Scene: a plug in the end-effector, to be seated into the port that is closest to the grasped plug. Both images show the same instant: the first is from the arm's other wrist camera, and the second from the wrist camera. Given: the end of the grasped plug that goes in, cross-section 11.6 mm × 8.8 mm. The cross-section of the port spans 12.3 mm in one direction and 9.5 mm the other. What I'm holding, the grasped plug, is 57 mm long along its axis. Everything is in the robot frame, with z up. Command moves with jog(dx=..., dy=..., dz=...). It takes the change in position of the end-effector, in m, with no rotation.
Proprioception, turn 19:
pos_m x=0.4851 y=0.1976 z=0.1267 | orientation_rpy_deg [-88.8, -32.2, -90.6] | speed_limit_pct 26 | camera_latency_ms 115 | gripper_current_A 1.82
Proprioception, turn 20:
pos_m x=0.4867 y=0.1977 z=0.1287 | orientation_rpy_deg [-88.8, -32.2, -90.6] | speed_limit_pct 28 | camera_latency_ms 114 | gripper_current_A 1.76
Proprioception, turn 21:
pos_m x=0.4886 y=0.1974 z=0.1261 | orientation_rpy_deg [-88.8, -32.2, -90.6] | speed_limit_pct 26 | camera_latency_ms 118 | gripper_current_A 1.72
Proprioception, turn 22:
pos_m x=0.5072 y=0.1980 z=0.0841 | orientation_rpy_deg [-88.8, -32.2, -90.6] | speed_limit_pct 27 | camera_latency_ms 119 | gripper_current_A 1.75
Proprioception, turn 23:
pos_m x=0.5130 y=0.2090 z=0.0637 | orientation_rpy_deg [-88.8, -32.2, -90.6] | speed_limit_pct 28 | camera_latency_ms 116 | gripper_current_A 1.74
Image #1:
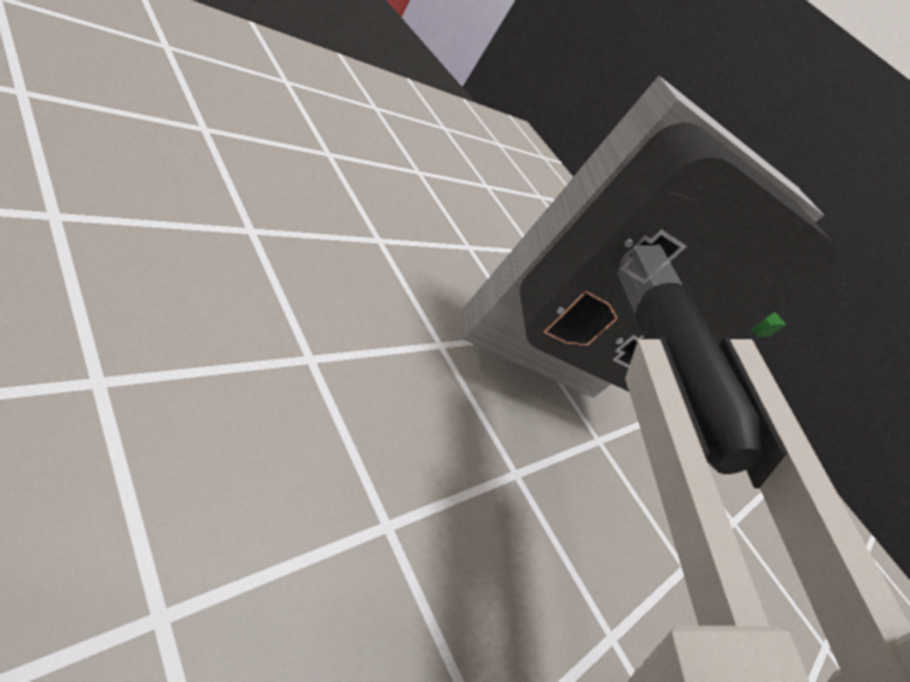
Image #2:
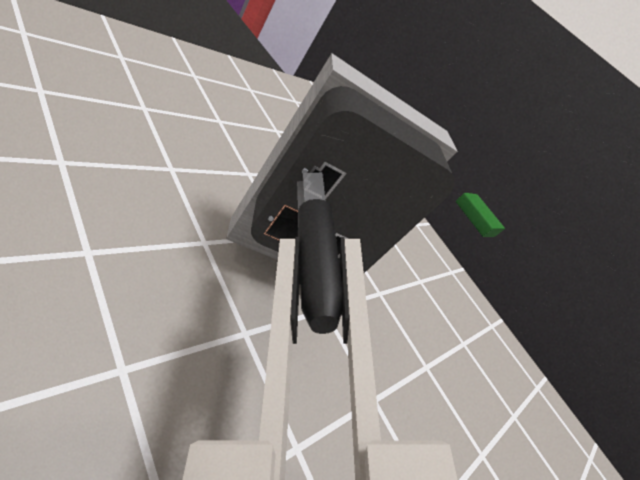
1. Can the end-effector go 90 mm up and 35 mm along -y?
jog(dx=0.0000, dy=-0.0350, dz=0.0900)
